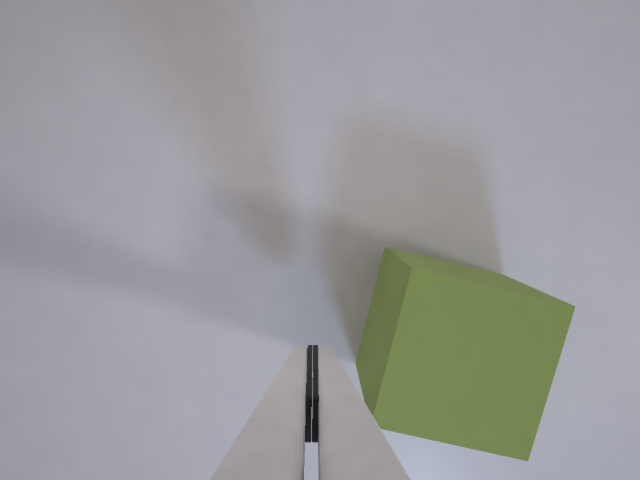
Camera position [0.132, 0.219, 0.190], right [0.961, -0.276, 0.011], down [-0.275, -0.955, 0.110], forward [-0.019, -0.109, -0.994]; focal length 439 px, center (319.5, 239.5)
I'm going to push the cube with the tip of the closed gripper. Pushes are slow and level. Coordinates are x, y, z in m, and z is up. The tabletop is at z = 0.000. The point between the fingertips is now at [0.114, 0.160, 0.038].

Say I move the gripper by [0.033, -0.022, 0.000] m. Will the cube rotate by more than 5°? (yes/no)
yes

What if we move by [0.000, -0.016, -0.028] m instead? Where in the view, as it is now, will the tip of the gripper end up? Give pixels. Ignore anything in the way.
[323, 370]

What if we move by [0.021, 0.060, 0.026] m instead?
[325, 180]

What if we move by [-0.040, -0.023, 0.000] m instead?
[225, 450]
